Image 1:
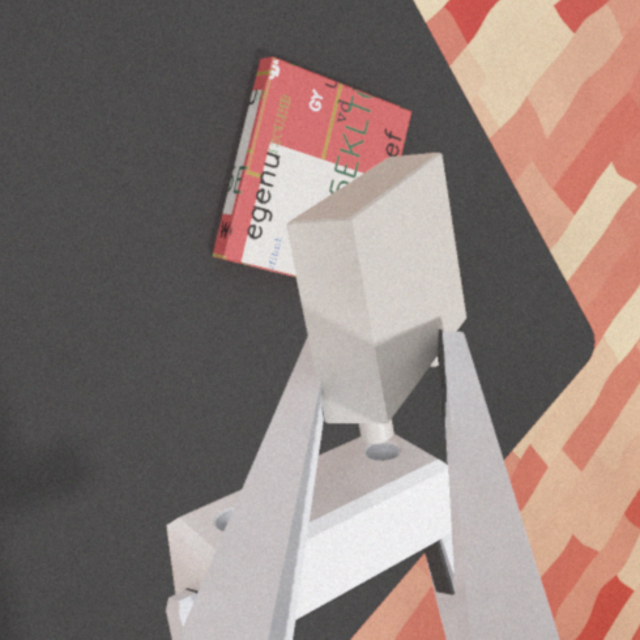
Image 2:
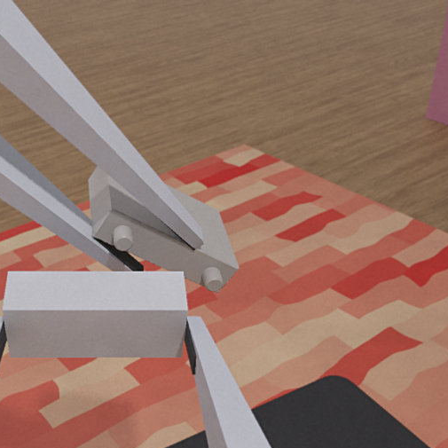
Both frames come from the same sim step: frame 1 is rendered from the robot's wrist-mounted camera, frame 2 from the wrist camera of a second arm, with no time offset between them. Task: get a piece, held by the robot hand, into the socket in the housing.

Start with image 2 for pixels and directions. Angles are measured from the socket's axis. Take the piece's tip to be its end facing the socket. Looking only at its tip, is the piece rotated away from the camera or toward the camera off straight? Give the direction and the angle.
Toward the camera, 8°
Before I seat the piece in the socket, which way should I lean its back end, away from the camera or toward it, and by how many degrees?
Toward the camera, by 8 degrees.
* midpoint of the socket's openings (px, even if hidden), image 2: x=98, y=294
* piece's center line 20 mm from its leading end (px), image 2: x=162, y=228
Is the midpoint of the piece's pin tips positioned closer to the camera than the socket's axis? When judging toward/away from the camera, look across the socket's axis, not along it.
yes
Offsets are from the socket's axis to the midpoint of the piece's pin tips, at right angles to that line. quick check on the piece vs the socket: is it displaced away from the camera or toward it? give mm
toward the camera, 0.7 mm
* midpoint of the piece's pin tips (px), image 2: x=170, y=265
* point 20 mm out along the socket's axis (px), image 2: x=99, y=248
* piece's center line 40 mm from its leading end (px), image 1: x=373, y=190
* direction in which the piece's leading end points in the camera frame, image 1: [0.16, 0.95, 0.28]
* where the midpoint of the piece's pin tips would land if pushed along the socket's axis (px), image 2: x=172, y=290
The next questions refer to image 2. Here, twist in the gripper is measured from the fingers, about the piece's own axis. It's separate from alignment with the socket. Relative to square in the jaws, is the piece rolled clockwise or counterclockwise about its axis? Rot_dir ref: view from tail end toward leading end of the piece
clockwise
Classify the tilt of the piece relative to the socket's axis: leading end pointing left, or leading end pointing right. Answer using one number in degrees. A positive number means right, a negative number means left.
4
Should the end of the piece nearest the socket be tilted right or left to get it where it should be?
left
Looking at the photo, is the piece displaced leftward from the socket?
No
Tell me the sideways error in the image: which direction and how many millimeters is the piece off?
Right, 21.4 mm
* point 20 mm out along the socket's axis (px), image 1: x=305, y=383
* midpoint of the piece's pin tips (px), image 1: x=408, y=397
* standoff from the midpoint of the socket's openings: 10.2 mm
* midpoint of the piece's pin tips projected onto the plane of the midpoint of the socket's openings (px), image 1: x=410, y=444
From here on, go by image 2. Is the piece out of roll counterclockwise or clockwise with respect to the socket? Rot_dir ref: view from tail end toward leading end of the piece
counterclockwise
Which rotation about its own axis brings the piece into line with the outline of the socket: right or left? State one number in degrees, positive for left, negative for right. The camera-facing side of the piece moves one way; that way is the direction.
31
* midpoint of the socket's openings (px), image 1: x=312, y=482
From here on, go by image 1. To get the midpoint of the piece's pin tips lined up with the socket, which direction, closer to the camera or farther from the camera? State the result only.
closer
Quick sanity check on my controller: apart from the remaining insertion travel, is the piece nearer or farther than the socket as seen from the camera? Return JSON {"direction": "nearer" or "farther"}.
{"direction": "farther"}
